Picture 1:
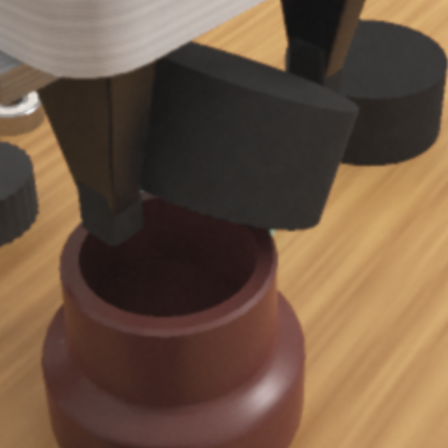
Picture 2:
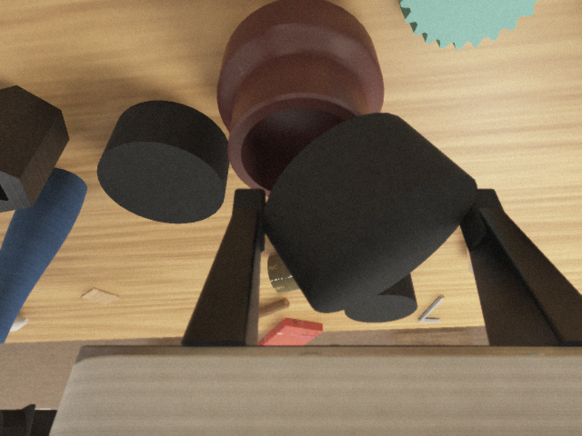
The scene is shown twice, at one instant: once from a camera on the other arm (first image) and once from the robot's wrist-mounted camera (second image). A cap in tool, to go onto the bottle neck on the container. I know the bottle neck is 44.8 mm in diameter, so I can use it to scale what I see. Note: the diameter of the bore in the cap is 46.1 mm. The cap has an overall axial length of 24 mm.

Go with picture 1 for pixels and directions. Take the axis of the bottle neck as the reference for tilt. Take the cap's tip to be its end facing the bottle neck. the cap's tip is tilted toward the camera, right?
yes
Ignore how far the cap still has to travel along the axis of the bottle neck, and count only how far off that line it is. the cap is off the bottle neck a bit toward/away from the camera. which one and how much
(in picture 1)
away, 7.5 mm
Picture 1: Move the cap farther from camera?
No
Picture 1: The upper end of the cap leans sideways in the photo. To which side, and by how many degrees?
Right, 19.9°
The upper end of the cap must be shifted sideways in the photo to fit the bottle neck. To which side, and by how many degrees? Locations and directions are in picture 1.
Left, 19.9°
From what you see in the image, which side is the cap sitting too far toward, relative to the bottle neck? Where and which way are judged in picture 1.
The right
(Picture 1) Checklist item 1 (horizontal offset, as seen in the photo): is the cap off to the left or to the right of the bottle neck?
Right
